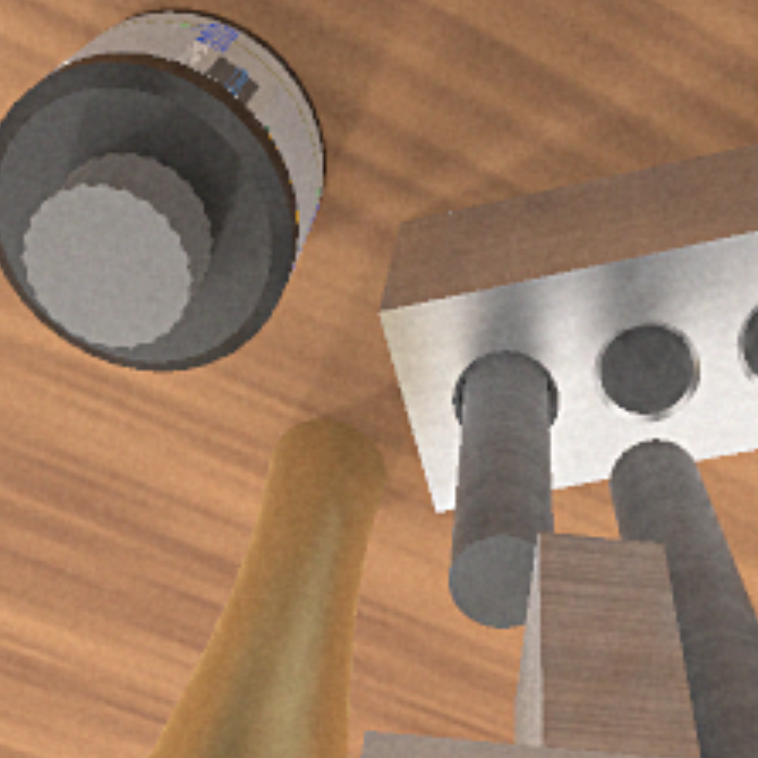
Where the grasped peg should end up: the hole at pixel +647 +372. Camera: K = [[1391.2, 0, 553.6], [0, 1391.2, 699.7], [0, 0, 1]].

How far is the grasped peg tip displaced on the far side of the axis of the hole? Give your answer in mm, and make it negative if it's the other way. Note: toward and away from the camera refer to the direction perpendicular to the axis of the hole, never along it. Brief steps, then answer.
Tip at (654, 482), hole at (647, 372)
Gap along the axis ≈ 15.3 mm
Pushed straight in, it lands at (644, 425)
Its miss has a component of 50.4 px to the far side
Scale that way ≈ 7.98 px/mm
Offset = 50.4 / 7.98 = 6.3 mm
So: 6.3
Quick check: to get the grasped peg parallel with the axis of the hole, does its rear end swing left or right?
left
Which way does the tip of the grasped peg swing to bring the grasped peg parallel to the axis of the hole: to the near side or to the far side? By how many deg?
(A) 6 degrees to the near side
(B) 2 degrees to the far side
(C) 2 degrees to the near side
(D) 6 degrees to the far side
A
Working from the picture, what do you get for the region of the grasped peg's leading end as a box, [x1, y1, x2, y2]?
[609, 439, 699, 524]
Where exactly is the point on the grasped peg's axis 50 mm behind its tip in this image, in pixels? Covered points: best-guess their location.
(723, 705)
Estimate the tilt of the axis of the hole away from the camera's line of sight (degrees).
23 degrees
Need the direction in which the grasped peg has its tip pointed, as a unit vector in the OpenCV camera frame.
[-0.05, -0.49, 0.87]
